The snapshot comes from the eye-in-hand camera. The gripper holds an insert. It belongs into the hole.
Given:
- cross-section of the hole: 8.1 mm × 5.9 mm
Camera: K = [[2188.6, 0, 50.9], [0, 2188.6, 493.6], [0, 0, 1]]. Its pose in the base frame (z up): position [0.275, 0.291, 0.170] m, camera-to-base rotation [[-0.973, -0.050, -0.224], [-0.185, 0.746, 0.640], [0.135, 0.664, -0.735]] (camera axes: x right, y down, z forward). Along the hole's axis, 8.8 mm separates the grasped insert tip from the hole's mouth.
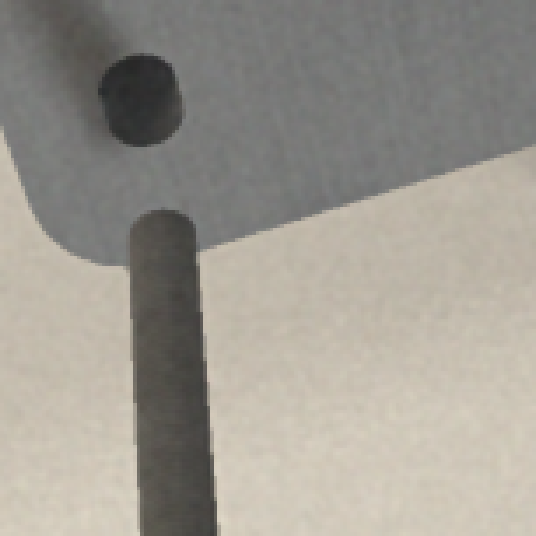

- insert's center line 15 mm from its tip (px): (170, 387)
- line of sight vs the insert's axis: 40.5 deg
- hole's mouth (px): (142, 101)
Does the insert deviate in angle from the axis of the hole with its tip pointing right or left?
right
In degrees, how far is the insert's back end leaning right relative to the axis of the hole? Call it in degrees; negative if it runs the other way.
-8.6
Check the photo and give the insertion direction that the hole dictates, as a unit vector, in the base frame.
[0.00, 0.00, -1.00]
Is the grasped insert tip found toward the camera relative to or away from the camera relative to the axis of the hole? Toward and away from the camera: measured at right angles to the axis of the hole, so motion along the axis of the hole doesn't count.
away
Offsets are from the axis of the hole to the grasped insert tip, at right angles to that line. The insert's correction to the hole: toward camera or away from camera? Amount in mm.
Toward camera, 6.3 mm.
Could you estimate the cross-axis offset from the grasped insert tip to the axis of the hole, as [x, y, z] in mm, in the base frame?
[1.4, -6.3, 0.0]
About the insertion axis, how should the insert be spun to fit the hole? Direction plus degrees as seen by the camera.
CCW 15.2°
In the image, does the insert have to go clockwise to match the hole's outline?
No.
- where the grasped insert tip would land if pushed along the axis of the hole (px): (141, 174)
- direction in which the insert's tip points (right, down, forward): [0.00, -0.73, 0.68]
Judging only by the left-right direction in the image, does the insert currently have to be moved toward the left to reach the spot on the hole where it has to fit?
No
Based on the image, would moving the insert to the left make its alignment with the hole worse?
Yes
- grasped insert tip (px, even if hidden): (161, 242)
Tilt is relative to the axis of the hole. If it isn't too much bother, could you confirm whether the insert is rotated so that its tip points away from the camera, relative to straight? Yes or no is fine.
No
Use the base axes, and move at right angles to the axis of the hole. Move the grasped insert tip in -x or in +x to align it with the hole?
+x
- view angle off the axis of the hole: 33.4 deg
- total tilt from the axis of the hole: 9.0 deg
